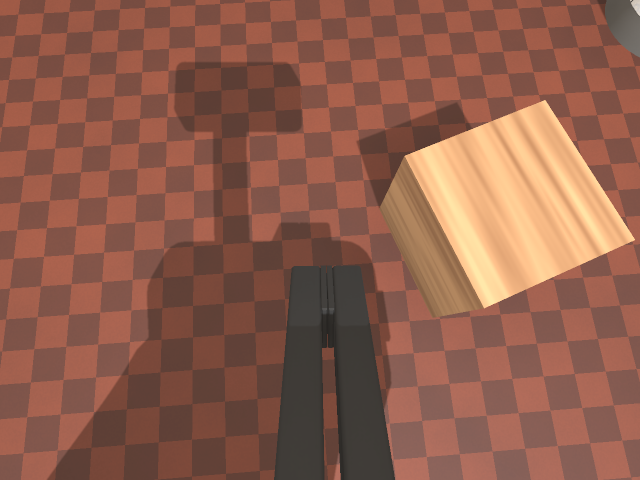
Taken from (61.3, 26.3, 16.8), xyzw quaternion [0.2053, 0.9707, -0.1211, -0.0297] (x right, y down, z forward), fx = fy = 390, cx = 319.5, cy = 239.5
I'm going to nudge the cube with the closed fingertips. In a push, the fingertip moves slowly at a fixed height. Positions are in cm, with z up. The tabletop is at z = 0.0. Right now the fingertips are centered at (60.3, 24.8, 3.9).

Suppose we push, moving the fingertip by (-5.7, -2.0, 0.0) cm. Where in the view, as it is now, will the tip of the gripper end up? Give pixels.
(448, 168)

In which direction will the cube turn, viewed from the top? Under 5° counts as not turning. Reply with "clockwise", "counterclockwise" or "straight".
clockwise
